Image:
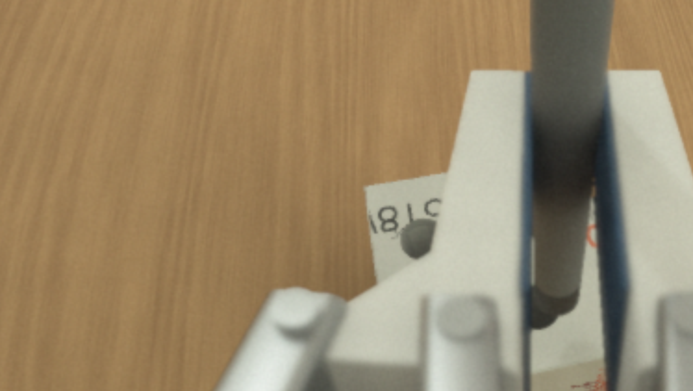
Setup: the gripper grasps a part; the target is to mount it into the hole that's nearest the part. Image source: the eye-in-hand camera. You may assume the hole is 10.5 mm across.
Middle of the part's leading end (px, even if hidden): (556,297)
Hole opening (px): (535,307)
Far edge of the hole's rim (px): (536,284)
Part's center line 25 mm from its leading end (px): (559,249)
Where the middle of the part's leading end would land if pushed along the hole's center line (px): (555,314)
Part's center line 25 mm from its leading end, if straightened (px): (559,249)

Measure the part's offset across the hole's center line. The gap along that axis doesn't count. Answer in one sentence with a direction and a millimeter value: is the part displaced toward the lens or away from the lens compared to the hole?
It is displaced 1.5 mm toward the lens.

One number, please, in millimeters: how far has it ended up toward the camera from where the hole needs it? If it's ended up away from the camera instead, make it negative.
+1.5 mm

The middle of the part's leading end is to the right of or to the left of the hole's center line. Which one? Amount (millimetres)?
4.2 mm right
